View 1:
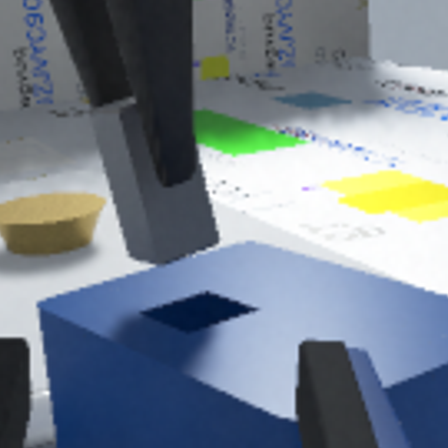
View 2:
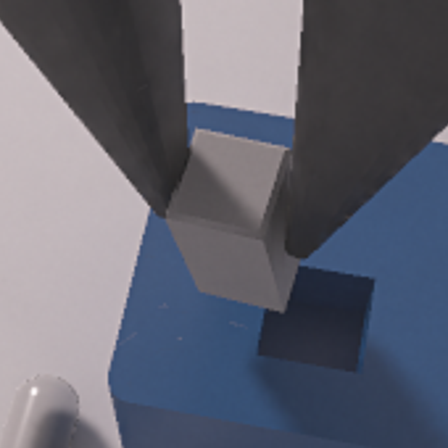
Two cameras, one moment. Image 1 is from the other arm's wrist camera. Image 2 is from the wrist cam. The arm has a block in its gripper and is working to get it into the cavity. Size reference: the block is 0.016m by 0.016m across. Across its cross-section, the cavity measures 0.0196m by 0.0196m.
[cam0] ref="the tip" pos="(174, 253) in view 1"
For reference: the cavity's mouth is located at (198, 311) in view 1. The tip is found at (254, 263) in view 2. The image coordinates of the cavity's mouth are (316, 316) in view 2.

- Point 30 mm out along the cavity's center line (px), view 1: (187, 175)
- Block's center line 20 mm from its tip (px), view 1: (152, 166)
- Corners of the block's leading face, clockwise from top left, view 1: (134, 260), (187, 240), (216, 245), (161, 266)
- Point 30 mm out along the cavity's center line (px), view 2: (332, 242)
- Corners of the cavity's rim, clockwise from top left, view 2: (273, 260), (375, 278), (361, 373), (255, 354)
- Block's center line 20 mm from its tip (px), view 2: (240, 219)
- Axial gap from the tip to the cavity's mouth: 9.9 mm
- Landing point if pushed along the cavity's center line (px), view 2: (252, 286)
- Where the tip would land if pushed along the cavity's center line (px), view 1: (178, 294)
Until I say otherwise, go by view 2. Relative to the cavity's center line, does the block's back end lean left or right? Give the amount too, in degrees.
Left, 8°
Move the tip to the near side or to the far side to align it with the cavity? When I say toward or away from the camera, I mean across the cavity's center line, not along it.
Near side
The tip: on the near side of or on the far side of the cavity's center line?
Far side
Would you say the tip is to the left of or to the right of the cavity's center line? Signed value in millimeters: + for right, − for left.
-12.6
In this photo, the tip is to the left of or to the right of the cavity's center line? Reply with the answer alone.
Left
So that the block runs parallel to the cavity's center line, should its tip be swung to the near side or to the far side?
Near side
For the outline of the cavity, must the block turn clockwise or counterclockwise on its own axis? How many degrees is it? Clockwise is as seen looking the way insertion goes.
Counterclockwise, 7°
